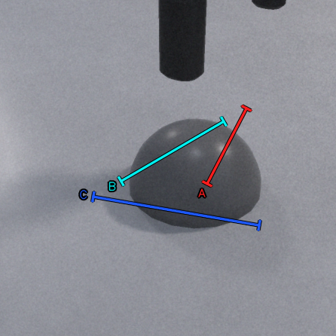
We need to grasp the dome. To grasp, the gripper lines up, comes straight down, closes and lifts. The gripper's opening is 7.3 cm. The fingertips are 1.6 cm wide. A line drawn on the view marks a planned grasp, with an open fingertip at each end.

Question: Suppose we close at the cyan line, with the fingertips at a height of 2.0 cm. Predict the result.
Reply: It slips out of the fingers as they lift.
